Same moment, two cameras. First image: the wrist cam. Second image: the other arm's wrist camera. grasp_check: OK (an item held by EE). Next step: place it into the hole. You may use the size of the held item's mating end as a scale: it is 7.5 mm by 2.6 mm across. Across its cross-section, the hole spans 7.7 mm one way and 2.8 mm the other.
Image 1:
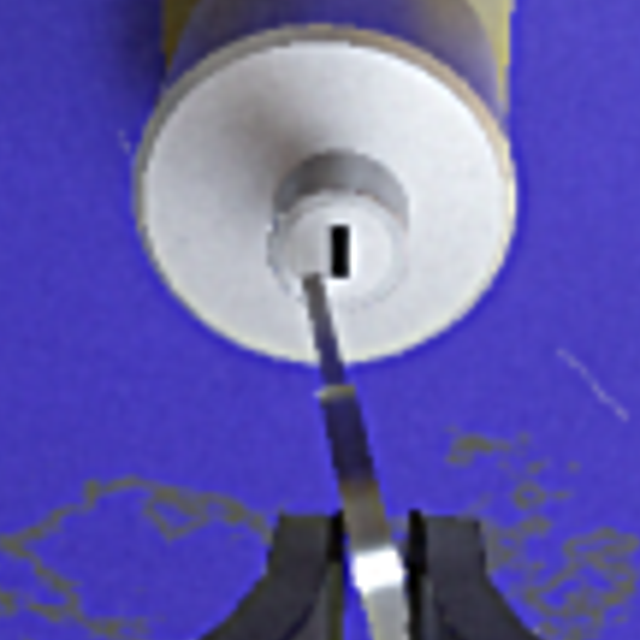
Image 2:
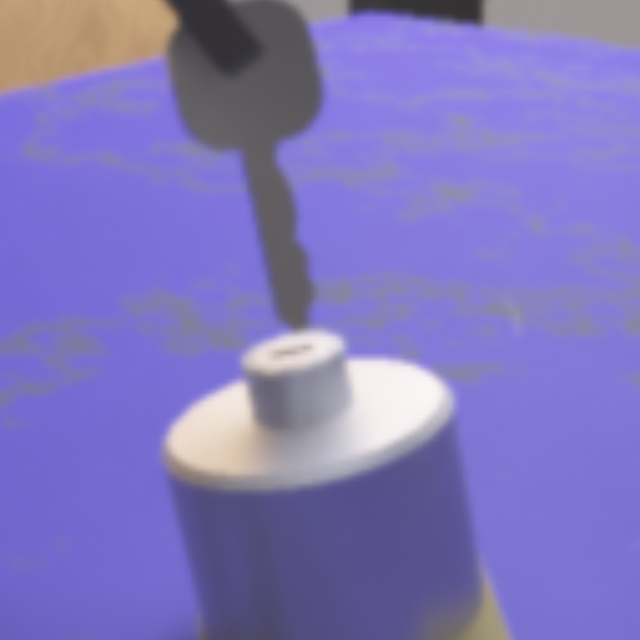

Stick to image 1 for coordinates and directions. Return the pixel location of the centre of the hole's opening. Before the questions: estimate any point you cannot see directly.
[338, 252]
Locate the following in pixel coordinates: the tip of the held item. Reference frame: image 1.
[313, 286]
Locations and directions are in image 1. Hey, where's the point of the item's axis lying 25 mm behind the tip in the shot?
[341, 409]
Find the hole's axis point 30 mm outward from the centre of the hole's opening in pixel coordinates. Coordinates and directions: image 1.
[327, 394]
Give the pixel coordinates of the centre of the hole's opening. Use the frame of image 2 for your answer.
[291, 351]
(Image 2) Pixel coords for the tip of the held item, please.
[302, 331]
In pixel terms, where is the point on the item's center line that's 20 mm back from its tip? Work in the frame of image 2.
[277, 215]
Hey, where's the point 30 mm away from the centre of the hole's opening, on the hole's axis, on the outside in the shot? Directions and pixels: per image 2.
[253, 184]
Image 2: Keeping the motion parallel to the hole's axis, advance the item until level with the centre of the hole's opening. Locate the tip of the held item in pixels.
[307, 354]
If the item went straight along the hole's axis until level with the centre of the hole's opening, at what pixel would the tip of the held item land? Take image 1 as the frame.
[315, 269]
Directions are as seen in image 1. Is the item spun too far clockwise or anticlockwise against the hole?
anticlockwise
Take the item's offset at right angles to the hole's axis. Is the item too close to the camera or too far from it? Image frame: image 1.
Too far
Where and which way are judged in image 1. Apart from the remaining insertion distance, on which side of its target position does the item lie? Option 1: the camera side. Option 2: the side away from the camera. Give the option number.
2
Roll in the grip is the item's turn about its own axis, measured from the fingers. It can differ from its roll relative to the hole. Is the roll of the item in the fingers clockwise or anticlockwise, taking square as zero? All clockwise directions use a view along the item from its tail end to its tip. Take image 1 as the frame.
Anticlockwise
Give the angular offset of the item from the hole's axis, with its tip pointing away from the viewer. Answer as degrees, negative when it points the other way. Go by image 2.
-10
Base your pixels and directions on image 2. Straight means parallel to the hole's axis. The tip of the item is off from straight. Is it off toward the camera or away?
toward
